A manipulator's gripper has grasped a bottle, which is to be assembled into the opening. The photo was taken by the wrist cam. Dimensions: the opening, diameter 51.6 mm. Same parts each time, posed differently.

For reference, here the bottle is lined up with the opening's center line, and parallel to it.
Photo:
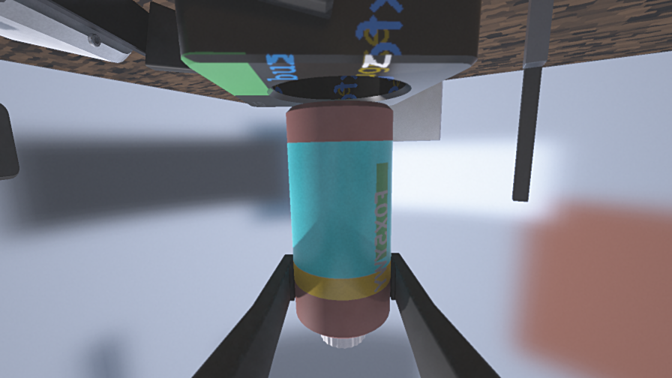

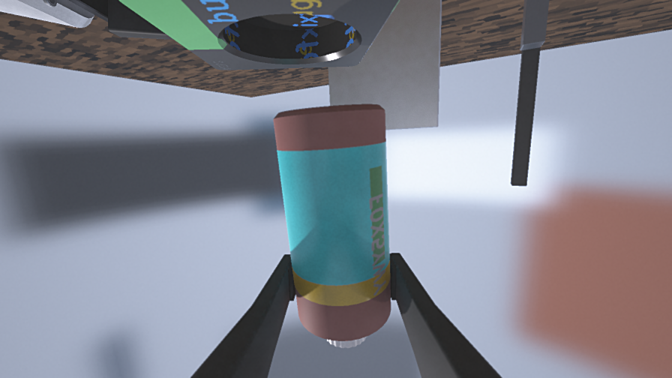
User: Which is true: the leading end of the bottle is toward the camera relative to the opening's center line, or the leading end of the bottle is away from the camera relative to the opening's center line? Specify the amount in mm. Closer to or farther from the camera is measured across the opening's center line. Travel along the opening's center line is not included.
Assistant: toward, 11 mm
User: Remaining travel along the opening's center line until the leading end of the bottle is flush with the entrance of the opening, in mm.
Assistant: 26 mm

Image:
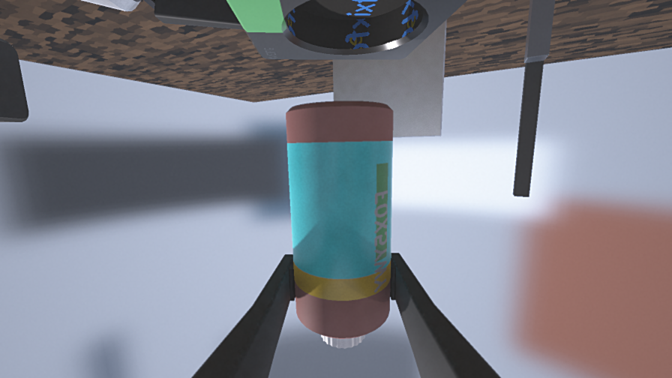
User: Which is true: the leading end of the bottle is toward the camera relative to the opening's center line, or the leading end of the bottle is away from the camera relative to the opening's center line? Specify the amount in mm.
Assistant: toward, 3 mm
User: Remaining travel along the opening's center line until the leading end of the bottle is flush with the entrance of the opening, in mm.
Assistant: 29 mm

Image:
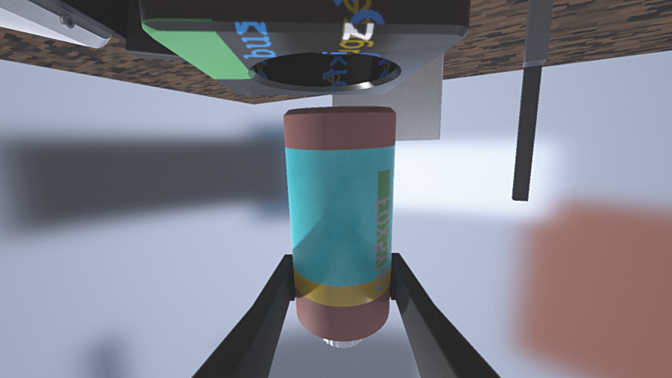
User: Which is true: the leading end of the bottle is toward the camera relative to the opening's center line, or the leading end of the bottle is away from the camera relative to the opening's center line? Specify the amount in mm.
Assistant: toward, 1 mm
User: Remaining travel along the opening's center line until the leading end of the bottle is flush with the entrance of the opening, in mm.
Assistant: 12 mm

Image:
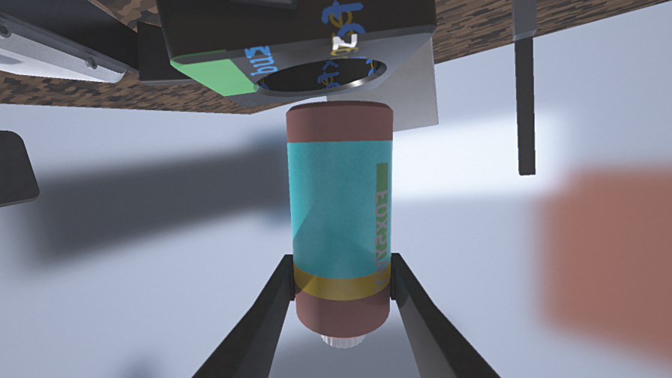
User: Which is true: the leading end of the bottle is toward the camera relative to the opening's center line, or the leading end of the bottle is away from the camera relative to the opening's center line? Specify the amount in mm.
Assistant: toward, 8 mm
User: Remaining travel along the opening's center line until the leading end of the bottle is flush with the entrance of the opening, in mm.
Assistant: 13 mm

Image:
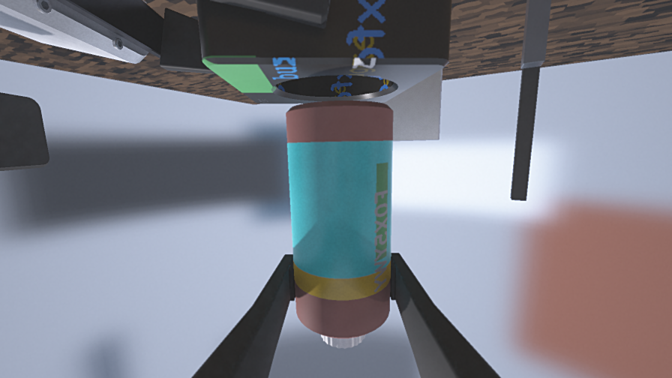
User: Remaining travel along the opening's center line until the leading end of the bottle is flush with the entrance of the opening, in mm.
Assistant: 9 mm

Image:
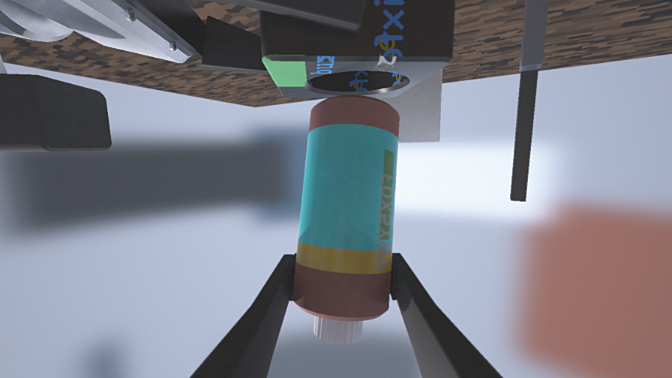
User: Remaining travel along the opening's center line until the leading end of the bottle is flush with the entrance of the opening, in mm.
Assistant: 17 mm

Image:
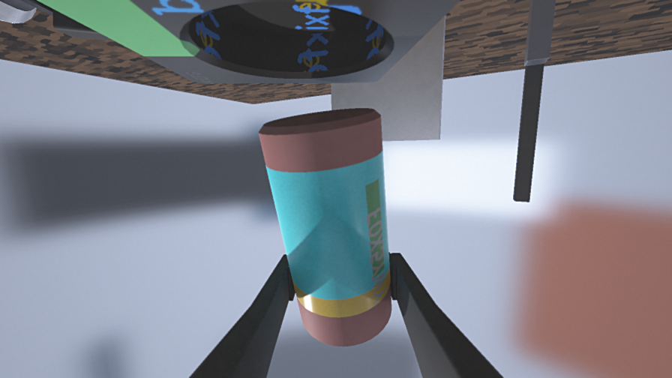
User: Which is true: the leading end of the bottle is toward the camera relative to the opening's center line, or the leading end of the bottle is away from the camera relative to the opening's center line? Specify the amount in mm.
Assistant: away, 14 mm
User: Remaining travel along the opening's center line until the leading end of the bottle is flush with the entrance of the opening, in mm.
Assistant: 15 mm
